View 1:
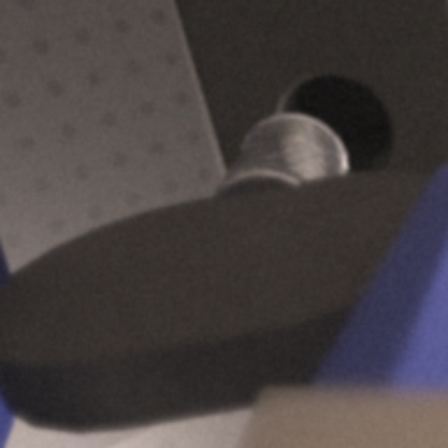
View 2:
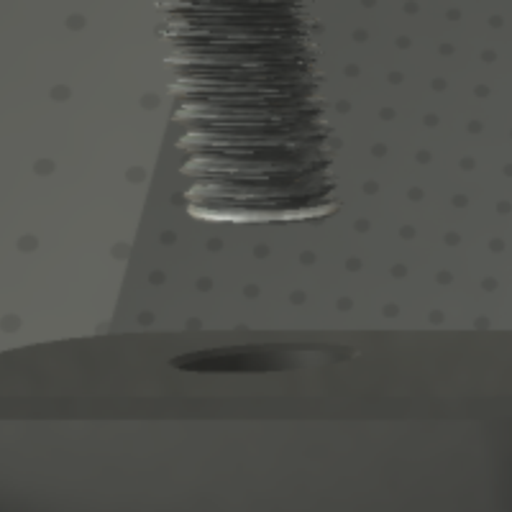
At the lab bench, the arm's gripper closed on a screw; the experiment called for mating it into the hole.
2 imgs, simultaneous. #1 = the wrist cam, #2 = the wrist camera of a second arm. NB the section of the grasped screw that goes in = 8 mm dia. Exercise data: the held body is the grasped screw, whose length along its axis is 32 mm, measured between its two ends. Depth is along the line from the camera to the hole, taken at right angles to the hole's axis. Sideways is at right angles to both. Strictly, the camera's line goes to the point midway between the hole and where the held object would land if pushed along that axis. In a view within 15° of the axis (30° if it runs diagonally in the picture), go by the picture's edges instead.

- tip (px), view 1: x=296, y=160
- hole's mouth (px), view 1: x=335, y=129
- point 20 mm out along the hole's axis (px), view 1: x=268, y=242
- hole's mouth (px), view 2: x=265, y=356
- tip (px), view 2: x=267, y=212
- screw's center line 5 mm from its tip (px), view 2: x=252, y=114
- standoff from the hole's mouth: 8 mm
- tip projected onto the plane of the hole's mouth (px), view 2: x=286, y=353
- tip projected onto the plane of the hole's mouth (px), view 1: x=319, y=122
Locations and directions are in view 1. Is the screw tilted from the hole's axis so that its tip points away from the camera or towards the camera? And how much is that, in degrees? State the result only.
5 deg away
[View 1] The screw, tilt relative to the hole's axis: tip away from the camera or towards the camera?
away
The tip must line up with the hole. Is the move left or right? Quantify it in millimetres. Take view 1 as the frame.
1 mm right
